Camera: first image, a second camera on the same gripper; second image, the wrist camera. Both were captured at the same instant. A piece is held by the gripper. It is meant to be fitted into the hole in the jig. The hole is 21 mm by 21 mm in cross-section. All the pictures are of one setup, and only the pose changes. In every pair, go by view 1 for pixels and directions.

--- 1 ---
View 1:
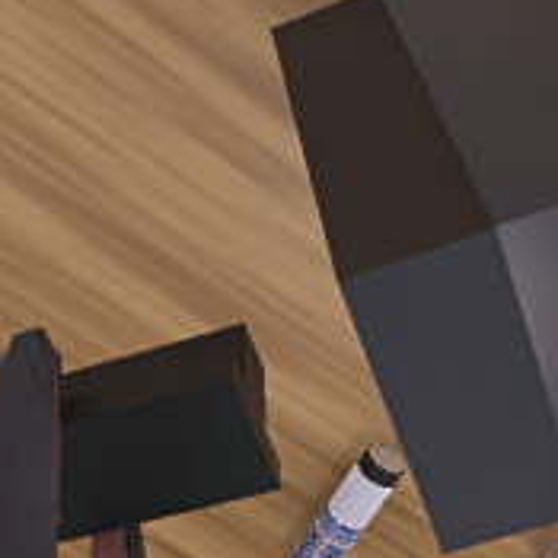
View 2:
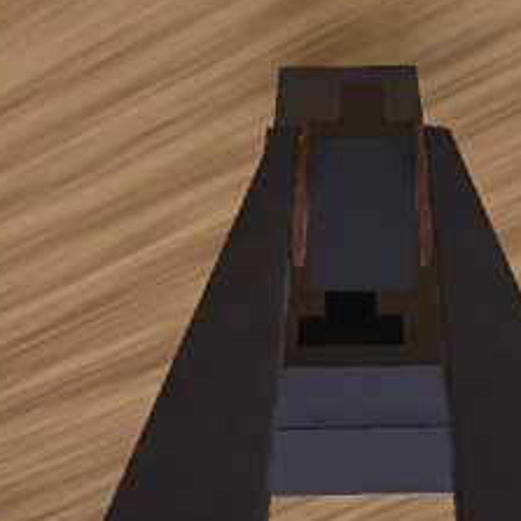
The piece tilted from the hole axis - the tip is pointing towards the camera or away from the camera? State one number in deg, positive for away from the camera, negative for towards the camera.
-3

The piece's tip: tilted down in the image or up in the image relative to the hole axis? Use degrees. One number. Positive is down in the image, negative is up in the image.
3

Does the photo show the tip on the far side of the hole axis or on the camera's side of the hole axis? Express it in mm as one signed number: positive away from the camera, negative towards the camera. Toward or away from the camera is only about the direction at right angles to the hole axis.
-3.0

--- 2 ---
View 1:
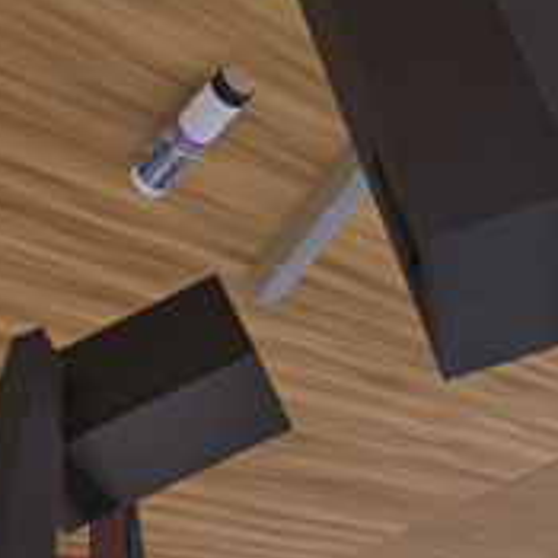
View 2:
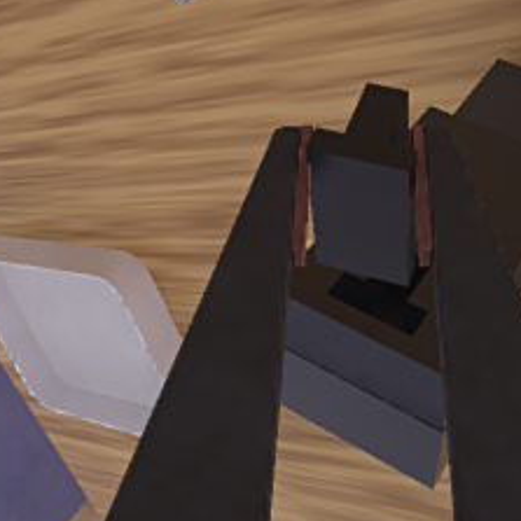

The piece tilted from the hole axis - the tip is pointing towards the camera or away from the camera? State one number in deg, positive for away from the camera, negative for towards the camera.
3

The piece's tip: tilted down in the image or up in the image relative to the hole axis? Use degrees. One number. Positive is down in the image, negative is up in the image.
-8

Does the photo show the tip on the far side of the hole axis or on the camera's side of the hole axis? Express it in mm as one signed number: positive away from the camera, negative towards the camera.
-4.3

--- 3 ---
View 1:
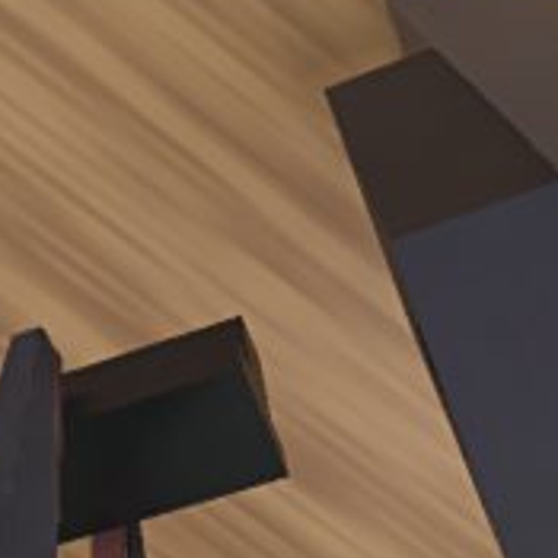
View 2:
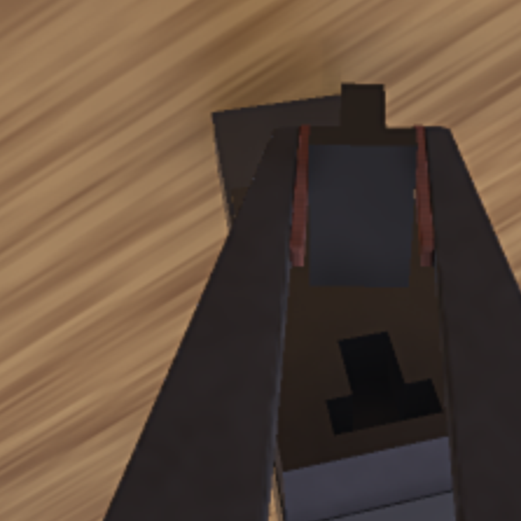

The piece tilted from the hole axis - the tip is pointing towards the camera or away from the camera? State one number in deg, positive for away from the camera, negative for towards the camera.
0

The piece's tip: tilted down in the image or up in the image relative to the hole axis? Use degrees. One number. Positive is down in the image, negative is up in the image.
1

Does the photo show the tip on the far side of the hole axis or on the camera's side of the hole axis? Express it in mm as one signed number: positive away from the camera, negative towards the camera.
12.5

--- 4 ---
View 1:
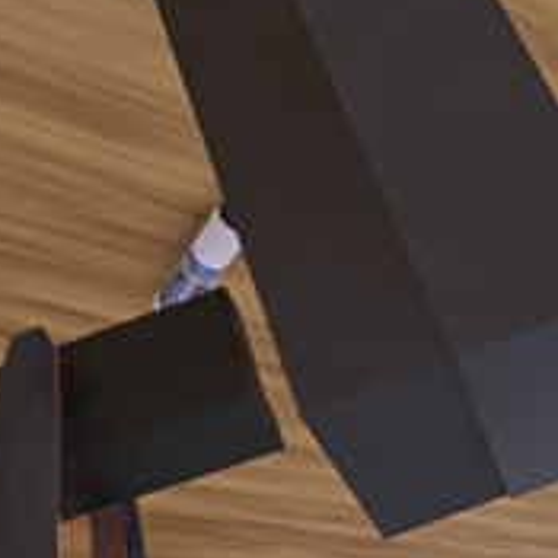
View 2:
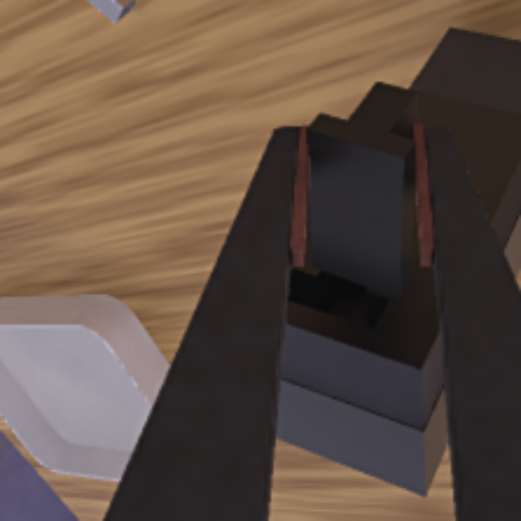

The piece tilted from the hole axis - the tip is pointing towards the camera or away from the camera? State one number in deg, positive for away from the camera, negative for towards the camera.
1

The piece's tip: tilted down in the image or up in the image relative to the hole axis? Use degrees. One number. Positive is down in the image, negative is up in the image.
3

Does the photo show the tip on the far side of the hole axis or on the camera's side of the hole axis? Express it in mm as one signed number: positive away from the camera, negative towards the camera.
-3.1

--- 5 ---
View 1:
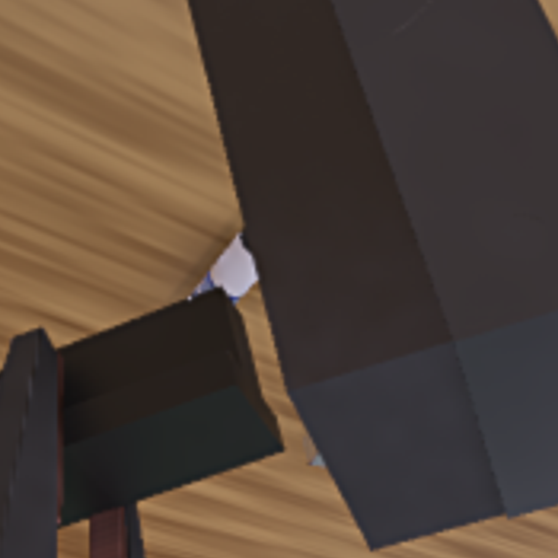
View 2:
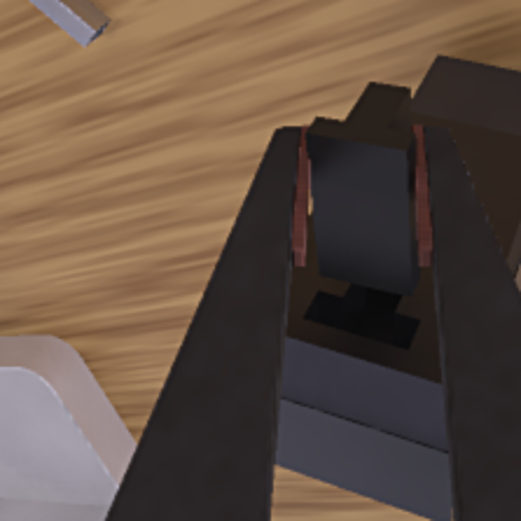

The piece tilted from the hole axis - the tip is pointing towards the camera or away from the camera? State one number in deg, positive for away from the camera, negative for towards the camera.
-3

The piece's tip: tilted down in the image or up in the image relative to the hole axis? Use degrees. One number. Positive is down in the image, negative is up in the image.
-3

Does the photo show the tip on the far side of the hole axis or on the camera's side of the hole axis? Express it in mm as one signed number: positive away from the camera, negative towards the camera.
2.7

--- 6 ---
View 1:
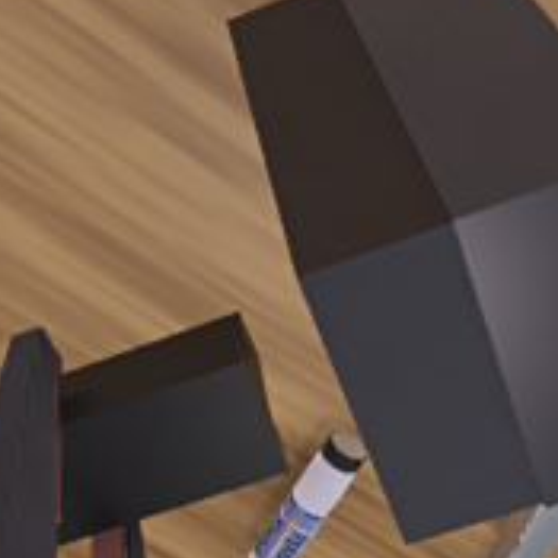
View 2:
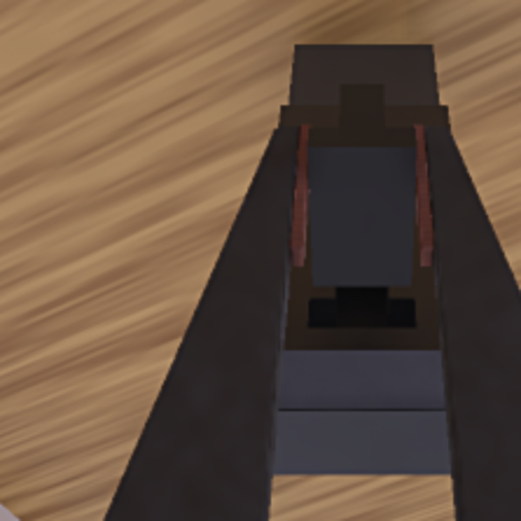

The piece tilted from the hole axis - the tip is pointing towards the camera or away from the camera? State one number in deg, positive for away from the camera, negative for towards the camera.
0

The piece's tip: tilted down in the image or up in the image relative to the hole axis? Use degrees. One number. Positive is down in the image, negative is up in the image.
0

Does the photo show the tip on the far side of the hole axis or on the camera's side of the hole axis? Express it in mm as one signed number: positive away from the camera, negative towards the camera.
0.0
